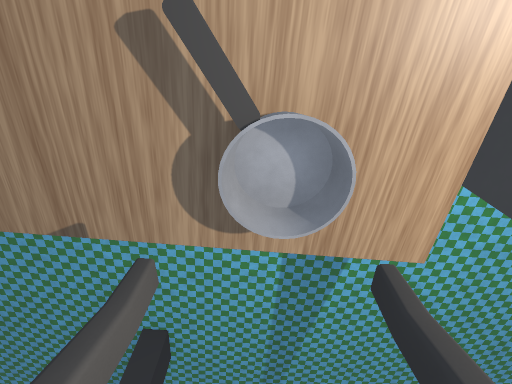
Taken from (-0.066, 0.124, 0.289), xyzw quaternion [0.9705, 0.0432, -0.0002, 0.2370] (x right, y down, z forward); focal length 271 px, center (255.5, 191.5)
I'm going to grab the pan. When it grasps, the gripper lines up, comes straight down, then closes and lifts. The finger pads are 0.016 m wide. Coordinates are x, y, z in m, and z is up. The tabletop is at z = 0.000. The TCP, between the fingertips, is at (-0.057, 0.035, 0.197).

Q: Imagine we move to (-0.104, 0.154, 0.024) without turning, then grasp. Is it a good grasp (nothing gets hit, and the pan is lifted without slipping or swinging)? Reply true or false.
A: false
